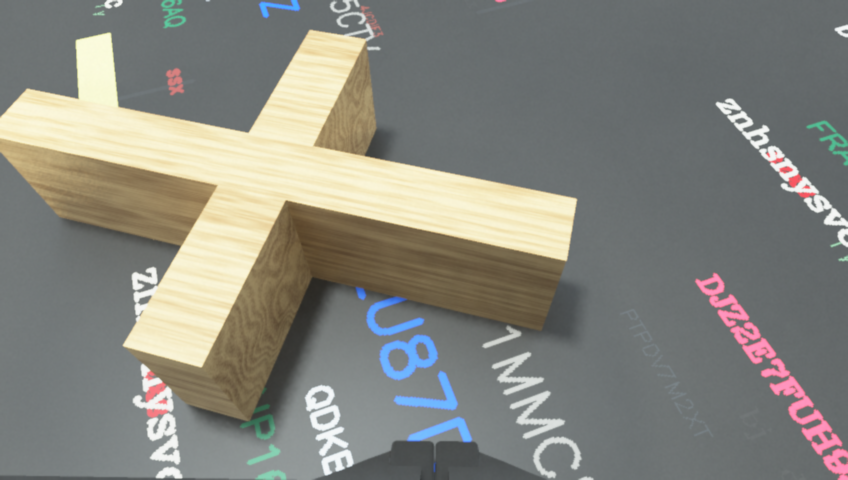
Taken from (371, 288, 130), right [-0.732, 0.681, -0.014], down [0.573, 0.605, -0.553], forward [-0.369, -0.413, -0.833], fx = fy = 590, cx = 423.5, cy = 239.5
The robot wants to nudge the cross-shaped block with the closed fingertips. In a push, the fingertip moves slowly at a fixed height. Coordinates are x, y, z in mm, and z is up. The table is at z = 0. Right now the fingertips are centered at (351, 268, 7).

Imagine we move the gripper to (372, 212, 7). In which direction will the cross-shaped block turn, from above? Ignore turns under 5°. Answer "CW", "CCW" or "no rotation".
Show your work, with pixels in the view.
The push goes from (434, 458) to (199, 339).
In the view, it goes mostly left.
The center of mass is at (282, 209). Projected to the push's height, it's at (290, 231).
The push's line passes below the center of mass.
Pushing left, below the center of mass, turns it clockwise.
Answer: CW
